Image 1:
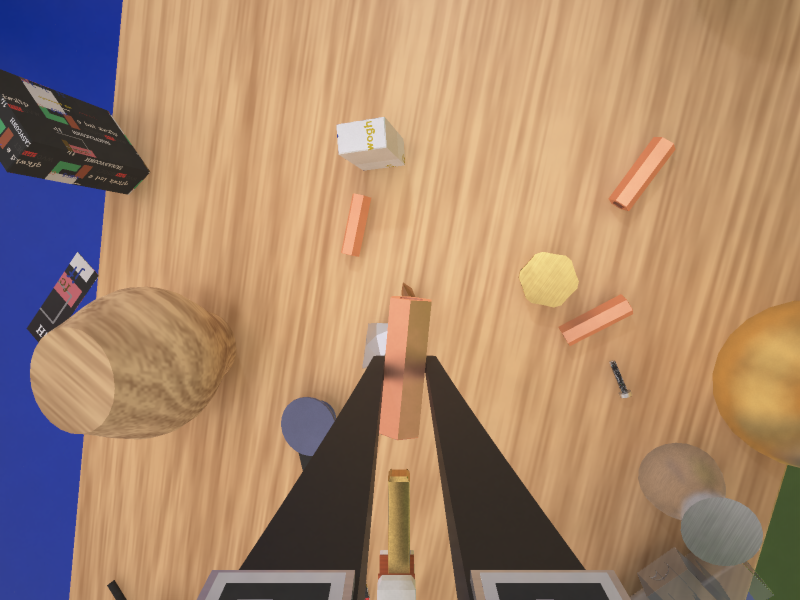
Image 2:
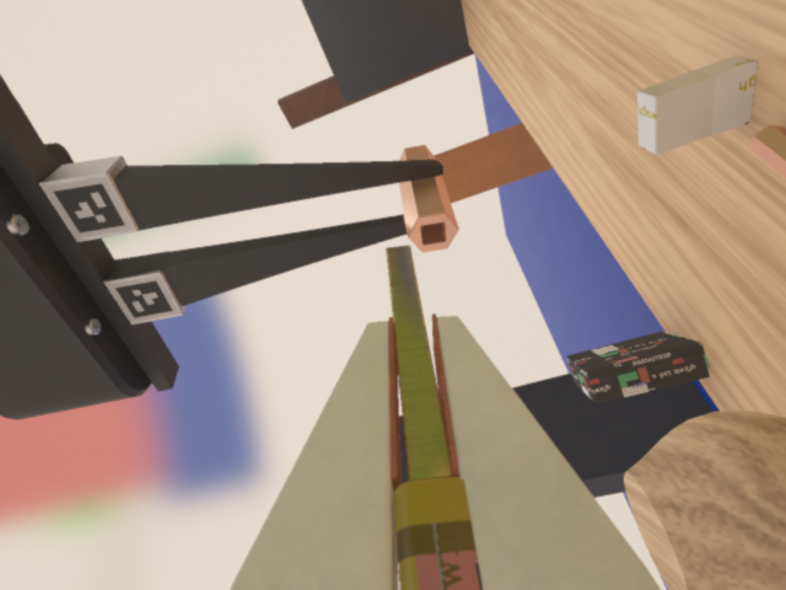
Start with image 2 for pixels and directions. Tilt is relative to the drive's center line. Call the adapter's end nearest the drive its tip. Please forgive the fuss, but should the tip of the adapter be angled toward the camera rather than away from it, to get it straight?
Yes
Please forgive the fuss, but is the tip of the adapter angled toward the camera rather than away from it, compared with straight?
No
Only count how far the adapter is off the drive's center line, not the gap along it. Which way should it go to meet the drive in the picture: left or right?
Left
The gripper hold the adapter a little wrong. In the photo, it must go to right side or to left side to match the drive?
Left side
